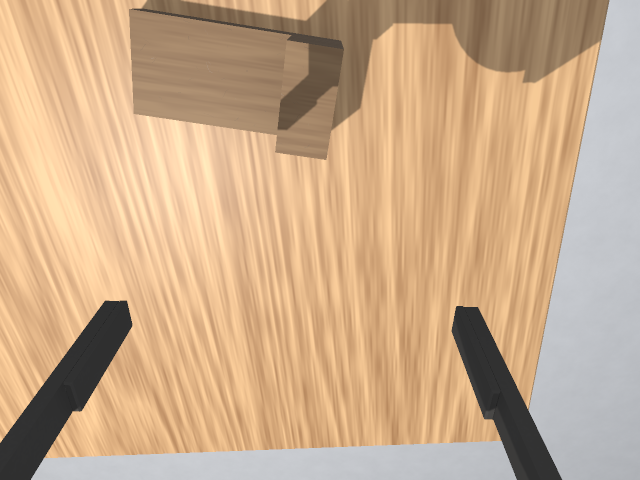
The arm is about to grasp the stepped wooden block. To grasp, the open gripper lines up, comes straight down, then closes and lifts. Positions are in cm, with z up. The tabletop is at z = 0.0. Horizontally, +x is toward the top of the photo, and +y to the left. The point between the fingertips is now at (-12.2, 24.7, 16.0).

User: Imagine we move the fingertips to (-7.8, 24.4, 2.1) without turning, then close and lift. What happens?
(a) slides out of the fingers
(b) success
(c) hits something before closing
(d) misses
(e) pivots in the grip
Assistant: b

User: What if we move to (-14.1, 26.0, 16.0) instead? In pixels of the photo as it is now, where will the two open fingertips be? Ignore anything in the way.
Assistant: (105, 358) and (408, 363)

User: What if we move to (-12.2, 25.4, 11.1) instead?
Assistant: (159, 241) and (408, 245)

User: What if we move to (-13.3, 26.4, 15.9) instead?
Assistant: (89, 339) and (400, 344)
